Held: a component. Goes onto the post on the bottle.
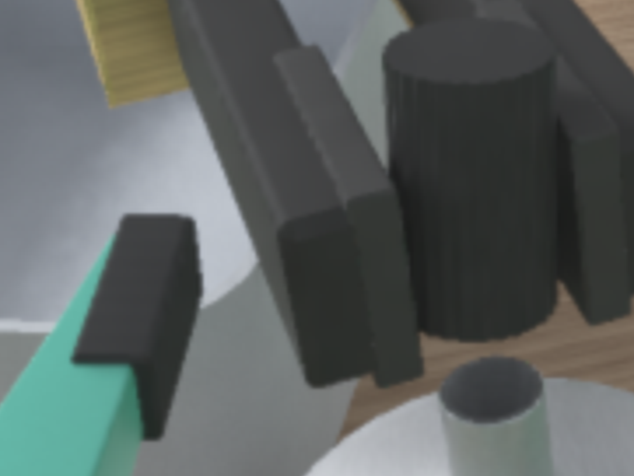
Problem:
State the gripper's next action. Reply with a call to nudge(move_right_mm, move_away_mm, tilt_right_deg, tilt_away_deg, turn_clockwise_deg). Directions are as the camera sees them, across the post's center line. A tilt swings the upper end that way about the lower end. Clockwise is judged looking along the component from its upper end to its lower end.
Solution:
nudge(0.3, -2.8, -5, -7, 0)
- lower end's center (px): (477, 300)
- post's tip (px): (491, 388)
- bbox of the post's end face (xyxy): [438, 354, 544, 425]
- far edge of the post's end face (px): (487, 355)
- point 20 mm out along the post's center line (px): (473, 251)
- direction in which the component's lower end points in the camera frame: [0.00, 0.91, 0.42]
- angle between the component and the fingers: 84.0°
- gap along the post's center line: 11.0 mm
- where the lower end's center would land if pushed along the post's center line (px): (486, 374)
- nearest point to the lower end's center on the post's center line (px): (482, 315)
